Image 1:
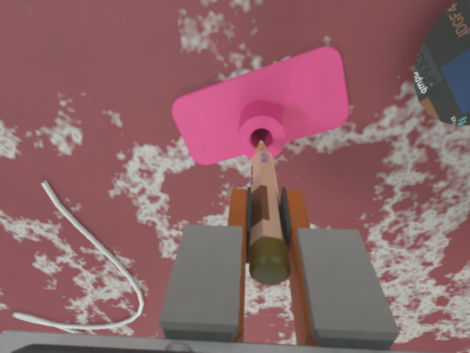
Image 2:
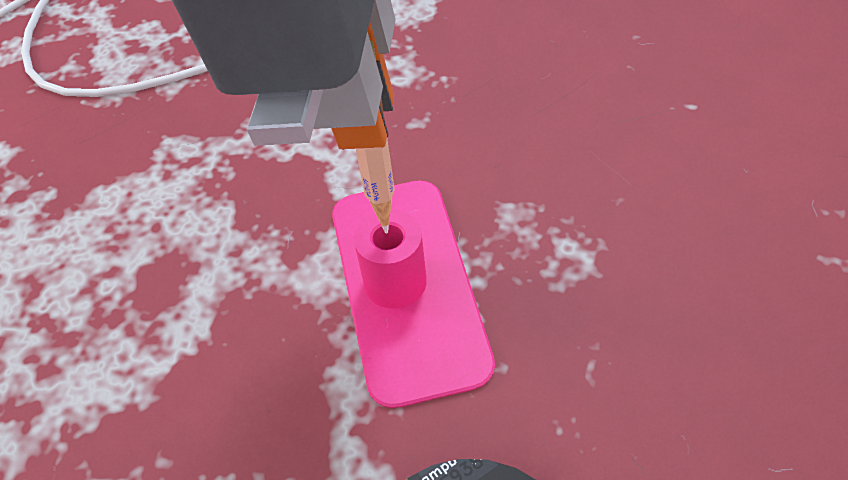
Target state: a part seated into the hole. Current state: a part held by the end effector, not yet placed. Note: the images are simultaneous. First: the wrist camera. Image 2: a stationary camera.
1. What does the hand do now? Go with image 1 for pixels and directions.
It's lined up and straight, so push it straight in.

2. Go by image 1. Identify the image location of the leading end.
x=261, y=141

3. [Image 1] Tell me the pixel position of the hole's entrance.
x=261, y=139

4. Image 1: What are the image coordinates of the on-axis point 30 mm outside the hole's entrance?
x=263, y=166

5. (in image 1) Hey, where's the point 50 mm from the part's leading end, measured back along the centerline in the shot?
x=264, y=194

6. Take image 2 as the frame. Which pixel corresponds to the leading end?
x=386, y=232

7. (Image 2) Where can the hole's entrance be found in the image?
x=387, y=235

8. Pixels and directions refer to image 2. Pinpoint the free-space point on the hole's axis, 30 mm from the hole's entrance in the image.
x=378, y=182

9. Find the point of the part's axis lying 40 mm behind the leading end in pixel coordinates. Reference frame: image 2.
x=373, y=158

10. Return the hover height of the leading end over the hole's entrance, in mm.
2 mm

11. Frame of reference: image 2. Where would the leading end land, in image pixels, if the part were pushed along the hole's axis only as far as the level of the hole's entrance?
x=387, y=235

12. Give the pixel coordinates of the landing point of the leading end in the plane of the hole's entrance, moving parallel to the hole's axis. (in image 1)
x=261, y=139
